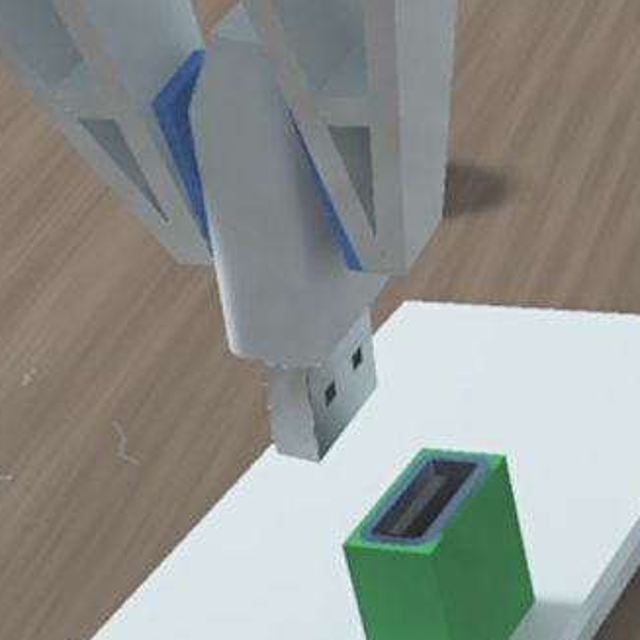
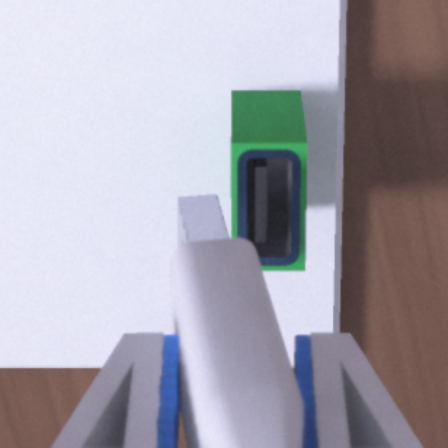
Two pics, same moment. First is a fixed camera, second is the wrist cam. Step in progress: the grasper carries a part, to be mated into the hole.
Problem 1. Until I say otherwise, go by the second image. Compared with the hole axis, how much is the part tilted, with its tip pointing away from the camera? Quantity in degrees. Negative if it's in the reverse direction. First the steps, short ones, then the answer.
Tip at (197, 240)
30 mm back along its center line: (241, 423)
If it were straight, that would be at (187, 399)
The difference has a component of 27.2 px further from the camera
At about 9.68 px/mm, that's 27.2 / 9.68 = 2.8 mm
Its back end leans asin(2.8 / 30) = 5° that way, so its tip points nearer to the camera
Answer: -5
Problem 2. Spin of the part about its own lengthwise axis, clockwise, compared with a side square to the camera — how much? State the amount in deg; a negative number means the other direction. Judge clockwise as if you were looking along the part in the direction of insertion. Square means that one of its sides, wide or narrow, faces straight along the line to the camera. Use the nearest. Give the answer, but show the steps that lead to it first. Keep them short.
Across its tip, its midline runs from (177, 242) to (217, 239)
Square to the camera, that would run from (177, 245) to (216, 235)
So it's rolled about 11° clockwise
Answer: 11
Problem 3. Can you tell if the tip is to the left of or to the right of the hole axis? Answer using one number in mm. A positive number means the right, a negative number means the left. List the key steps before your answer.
Tip at (197, 240), hole at (268, 208)
Gap along the axis ≈ 7.7 mm
Pushed straight in, it lands at (199, 209)
Its miss has a component of 69.5 px to the left
Scale that way ≈ 8.52 px/mm
Offset = 69.5 / 8.52 = 8.2 mm
Answer: -8.2
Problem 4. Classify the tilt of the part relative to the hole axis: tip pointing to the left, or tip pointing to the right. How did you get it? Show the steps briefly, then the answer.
Tip at (197, 240)
30 mm back along its center line: (241, 423)
If it were straight, that would be at (187, 399)
The difference has a component of 53.1 px to the right
At about 11.04 px/mm, that's 53.1 / 11.04 = 4.8 mm
Its back end leans asin(4.8 / 30) = 9° that way, so its tip points to the left
Answer: Left
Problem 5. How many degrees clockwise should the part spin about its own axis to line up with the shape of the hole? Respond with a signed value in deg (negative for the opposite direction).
0
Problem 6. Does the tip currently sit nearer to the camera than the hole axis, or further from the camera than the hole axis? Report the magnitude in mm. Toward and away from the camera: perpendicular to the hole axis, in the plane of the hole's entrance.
Further, 0.2 mm
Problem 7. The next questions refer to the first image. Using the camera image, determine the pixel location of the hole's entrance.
(425, 498)
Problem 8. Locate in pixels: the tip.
(328, 420)
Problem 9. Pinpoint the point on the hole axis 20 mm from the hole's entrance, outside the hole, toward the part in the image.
(381, 305)
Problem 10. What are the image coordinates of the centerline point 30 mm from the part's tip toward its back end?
(287, 137)
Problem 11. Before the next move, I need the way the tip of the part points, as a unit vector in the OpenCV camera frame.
[0.01, 0.78, 0.62]
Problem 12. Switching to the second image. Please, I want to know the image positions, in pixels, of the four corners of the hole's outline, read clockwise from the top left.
(246, 157), (291, 157), (290, 257), (246, 257)
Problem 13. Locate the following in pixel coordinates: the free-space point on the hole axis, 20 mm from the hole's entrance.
(273, 296)
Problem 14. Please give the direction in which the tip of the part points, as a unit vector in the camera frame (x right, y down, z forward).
[-0.16, -0.34, 0.93]
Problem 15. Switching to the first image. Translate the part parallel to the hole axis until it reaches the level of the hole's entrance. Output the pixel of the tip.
(346, 491)
